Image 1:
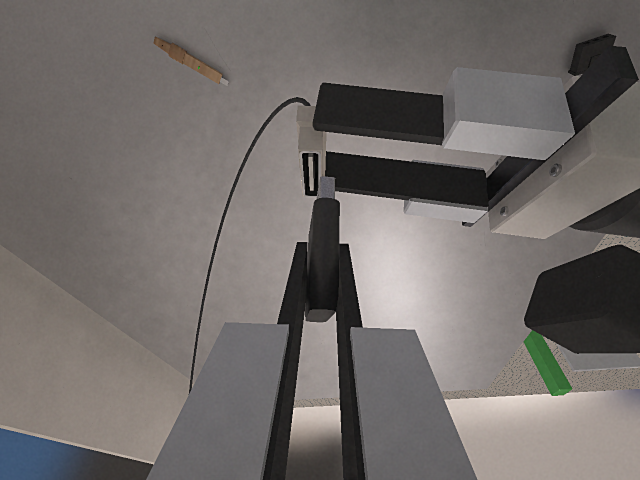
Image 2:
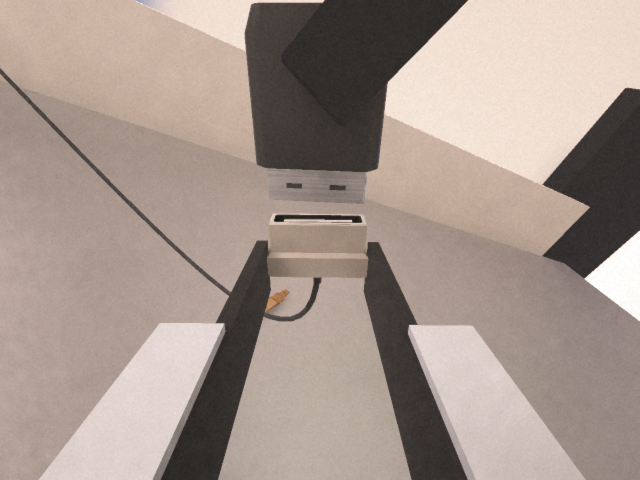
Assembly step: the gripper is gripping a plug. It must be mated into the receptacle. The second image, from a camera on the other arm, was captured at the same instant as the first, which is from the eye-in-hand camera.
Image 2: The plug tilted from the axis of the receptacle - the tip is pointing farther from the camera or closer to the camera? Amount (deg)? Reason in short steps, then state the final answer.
If it were straight, the plug would be seen about 69° from end-on
It's seen about 69° from end-on
Its tail end leans 69 - 69 = 0°
=> 0 degrees
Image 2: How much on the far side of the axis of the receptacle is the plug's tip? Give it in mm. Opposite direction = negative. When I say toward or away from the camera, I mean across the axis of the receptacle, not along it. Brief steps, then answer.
Image 2: tip at [316, 198], receptacle at [318, 218]
Image 1: tip at [323, 197], receptacle at [311, 176]
Let g be the gap along the axis, d the offset away from image 2's camera, and s the offset to the right in image 2
s ≈ -0.6 mm
In image 2 it looks 6.9 mm out along the axis: 0.91 g + 0.43 d = 6.9
In image 1 it looks 6.1 mm across the axis (right is positive): -1.0 d - 0.06 s = 6.1
Solving: g = 10.4 mm, d = -6.1 mm
=> -6.1
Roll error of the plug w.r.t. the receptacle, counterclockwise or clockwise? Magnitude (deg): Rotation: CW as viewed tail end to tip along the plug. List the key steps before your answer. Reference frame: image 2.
Across its tip, its midline runs from [270, 196] to [364, 201]
Matched to the receptacle, that would run from [269, 198] to [363, 199]
So it's rolled about 5° clockwise
=> 5 degrees clockwise
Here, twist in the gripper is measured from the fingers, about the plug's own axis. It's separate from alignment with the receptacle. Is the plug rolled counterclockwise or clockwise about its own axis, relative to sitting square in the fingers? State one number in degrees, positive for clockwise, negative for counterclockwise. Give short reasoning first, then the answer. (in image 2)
Across its tip, its midline runs from [270, 196] to [364, 201]
Square in the fingers, that would run from [269, 198] to [363, 199]
So it's rolled about 5° clockwise
=> 5
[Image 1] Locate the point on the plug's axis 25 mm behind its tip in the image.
[321, 249]
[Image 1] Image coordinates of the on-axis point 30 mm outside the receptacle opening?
[307, 236]
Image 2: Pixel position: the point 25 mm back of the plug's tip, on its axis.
[317, 120]
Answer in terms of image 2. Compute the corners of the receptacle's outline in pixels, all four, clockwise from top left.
[275, 214], [360, 215], [362, 223], [273, 222]
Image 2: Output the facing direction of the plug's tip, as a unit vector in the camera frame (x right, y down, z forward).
[-0.01, 0.87, 0.49]
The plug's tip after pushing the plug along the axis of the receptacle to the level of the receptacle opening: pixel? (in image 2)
[316, 225]
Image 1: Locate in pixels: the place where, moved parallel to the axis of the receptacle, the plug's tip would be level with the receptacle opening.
[324, 178]
